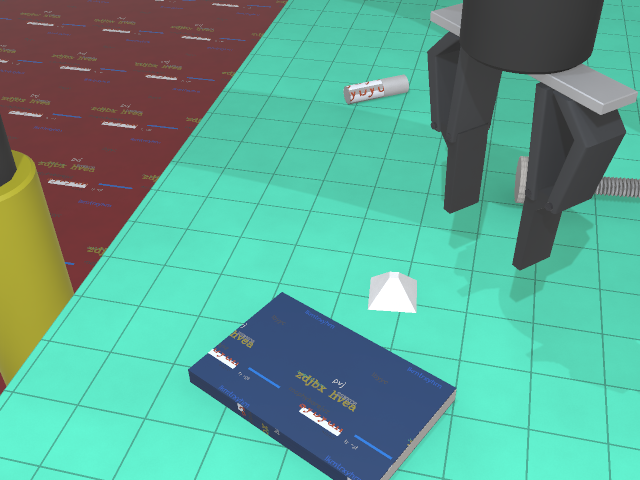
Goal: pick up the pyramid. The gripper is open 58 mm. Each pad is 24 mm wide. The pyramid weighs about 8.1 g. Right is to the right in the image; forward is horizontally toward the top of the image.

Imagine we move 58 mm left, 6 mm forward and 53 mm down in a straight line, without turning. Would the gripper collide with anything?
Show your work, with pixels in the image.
Path of the gripper's tip: (494, 231) to (395, 289)
Height above the table: 81 mm to 28 mm
Nothing is in the way.
Answer: No.
